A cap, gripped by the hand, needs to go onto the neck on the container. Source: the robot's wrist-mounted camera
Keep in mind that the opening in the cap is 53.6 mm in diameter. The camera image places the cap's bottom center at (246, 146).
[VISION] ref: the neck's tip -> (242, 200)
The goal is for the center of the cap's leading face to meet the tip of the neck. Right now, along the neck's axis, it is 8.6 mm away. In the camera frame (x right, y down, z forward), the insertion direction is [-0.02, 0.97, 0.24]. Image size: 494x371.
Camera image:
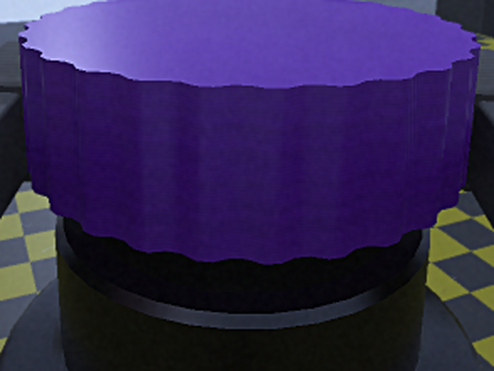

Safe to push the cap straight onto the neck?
Yes. It's lined up and straight, so slide it straight on.
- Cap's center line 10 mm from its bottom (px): (247, 78)
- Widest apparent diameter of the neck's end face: 359 px
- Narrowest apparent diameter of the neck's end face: 178 px
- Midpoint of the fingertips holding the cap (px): (247, 89)
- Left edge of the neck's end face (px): (70, 196)
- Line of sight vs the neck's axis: 62°
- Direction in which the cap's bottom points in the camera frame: [-0.02, 0.97, 0.23]
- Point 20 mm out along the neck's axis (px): (245, 68)
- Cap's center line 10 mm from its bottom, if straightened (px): (247, 78)
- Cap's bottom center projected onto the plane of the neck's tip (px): (244, 201)
